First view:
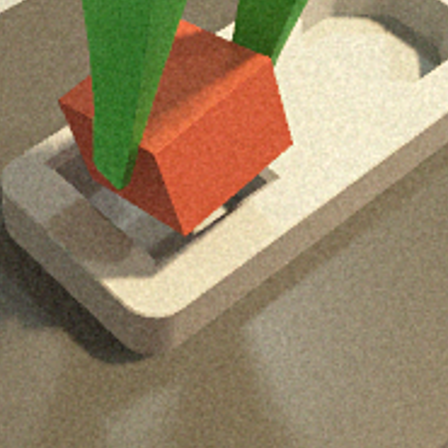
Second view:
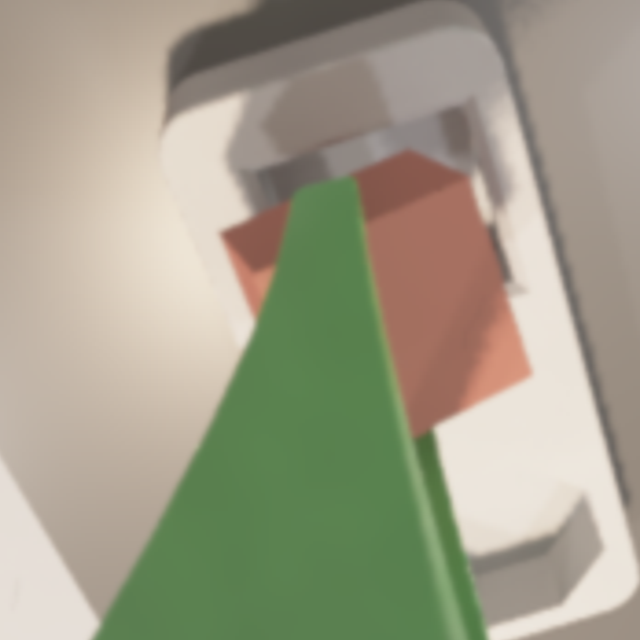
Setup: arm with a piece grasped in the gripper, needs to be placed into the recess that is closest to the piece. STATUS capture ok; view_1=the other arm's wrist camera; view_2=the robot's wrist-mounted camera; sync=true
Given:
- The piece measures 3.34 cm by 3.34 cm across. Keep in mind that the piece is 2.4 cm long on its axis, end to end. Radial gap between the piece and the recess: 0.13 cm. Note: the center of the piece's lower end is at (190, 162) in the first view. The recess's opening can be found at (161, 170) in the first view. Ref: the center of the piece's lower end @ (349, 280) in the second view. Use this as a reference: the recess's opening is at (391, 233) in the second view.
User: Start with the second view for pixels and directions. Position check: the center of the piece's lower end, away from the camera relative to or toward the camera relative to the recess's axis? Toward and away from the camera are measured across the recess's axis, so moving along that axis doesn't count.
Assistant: away
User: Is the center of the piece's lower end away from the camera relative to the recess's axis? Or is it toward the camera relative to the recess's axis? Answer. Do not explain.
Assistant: away
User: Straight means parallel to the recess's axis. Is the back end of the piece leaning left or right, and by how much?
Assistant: Right, 16.1°
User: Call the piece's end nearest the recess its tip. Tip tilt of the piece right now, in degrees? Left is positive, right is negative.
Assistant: +16.1°
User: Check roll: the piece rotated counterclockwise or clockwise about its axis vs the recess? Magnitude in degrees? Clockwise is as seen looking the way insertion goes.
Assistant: clockwise, 0.5°
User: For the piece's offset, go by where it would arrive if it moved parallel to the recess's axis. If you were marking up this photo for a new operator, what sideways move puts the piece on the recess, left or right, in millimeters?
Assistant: Right, 8.2 mm
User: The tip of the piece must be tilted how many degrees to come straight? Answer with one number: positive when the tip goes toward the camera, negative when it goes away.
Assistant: +11.8°
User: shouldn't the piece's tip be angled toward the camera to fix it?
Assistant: yes
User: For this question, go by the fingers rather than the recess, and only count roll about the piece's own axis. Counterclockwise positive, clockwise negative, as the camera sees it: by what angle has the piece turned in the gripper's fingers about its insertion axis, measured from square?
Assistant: -2.4°
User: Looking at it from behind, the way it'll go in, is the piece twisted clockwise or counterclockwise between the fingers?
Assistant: clockwise
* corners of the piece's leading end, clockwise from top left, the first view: (92, 179), (194, 95), (293, 144), (185, 237)
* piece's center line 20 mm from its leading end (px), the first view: (166, 94)
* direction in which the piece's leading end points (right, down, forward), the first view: [0.30, 0.63, 0.71]
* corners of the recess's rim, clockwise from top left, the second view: (254, 175), (465, 108), (517, 286), (323, 347)
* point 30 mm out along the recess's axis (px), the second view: (413, 333)
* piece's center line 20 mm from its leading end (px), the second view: (392, 319)
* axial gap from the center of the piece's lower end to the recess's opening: 9.6 mm
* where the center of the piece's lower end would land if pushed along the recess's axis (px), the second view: (345, 251)
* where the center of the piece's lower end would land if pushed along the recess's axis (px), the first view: (187, 189)
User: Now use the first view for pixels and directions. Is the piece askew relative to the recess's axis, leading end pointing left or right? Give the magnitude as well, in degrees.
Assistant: right, 19.1°
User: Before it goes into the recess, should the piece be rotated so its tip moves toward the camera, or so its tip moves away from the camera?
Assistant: It should be rotated so its tip moves away from the camera.
